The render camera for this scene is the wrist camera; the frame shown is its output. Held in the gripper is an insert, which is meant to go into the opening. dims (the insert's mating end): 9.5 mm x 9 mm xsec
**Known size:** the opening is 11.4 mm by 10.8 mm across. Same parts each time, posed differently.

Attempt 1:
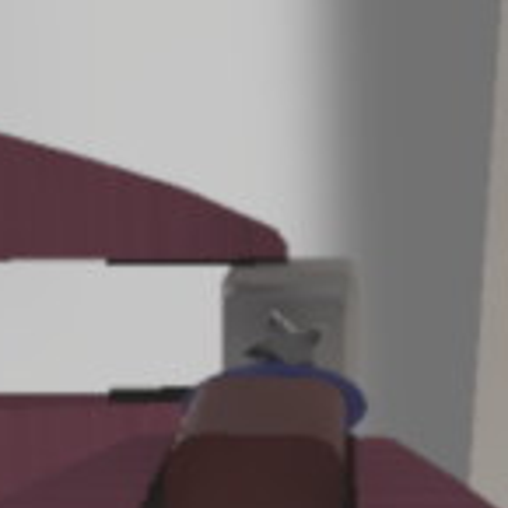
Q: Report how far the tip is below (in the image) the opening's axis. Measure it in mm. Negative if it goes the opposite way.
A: 0

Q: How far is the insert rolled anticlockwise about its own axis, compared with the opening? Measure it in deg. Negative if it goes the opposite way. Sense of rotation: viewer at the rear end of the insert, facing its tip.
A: 0

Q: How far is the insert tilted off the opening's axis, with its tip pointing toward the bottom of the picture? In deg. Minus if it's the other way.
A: 0

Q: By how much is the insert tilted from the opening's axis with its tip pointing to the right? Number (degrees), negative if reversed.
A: 0

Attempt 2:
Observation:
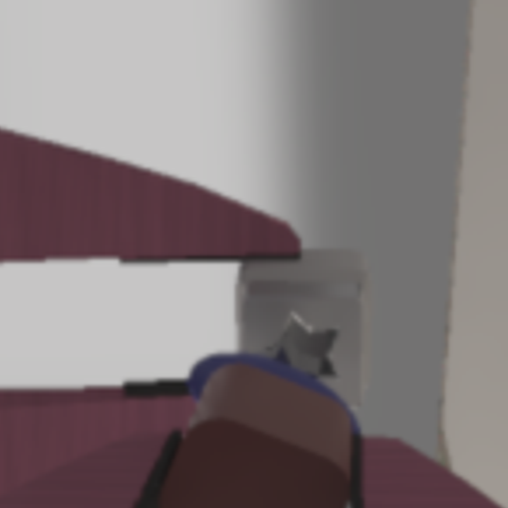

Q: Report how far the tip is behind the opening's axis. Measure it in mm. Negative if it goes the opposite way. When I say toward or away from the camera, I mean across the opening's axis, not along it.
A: -1

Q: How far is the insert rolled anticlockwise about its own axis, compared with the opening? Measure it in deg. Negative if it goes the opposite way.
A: -22

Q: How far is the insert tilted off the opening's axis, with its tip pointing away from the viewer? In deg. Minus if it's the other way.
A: 4

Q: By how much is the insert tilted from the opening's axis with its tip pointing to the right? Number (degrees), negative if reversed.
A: 2
